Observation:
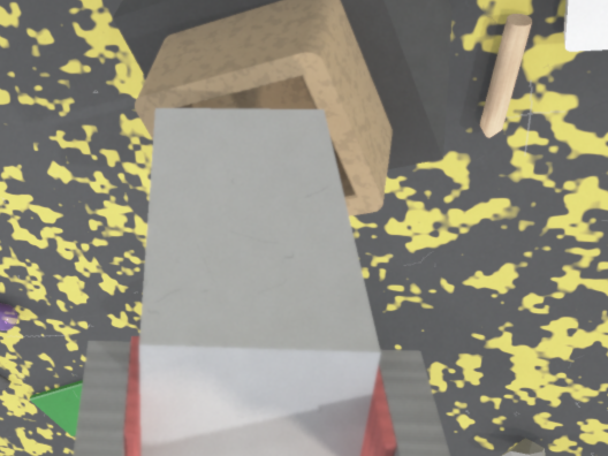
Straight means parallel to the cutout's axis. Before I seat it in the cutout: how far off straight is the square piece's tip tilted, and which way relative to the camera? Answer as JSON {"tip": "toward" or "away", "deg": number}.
{"tip": "away", "deg": 10}
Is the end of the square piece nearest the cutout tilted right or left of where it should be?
left
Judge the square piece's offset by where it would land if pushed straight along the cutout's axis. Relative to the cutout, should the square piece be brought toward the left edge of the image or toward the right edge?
It should be brought toward the right edge.
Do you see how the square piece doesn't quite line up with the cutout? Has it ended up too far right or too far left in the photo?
It's ended up too far left.
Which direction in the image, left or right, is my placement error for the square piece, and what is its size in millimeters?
Left, 3 mm
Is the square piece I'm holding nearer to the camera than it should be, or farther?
It's nearer than it should be.
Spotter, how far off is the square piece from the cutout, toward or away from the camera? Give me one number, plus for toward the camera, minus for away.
+4 mm
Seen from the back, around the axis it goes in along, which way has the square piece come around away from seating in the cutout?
Clockwise
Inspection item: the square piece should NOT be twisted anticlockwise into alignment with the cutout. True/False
False
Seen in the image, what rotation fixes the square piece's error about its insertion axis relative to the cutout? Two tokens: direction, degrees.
anticlockwise 26
